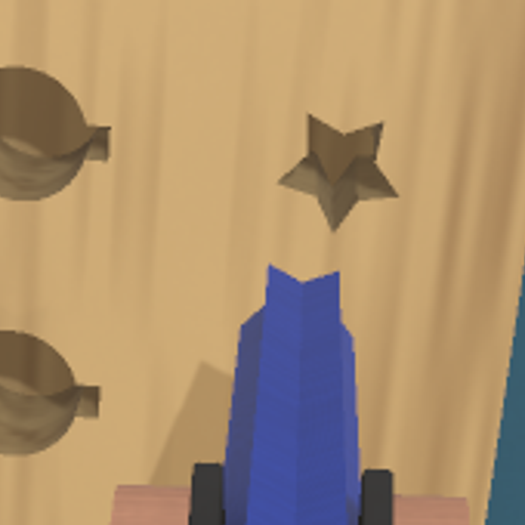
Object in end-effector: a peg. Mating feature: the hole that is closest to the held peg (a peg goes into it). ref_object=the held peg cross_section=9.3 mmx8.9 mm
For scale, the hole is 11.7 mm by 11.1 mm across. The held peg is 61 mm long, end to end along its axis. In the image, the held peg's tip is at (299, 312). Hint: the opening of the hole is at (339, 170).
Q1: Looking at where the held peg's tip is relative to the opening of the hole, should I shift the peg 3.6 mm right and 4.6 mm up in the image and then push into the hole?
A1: Yes. It's already straight, so go ahead.
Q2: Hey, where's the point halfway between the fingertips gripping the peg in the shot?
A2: (292, 511)
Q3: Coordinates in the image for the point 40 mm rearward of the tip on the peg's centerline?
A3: (293, 498)
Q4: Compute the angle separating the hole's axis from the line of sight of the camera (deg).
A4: 14°
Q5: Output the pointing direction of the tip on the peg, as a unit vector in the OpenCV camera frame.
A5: [-0.03, -0.44, 0.90]
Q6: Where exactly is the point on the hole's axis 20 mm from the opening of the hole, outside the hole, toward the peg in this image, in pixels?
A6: (341, 229)
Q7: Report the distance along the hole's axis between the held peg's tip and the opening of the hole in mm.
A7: Unclear when looking along the axis: roughly 19 to 39 mm. A side view would settle it.
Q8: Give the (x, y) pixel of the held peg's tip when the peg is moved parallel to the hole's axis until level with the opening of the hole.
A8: (302, 218)
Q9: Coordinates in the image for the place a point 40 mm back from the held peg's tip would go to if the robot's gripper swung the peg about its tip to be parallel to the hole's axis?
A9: (292, 509)
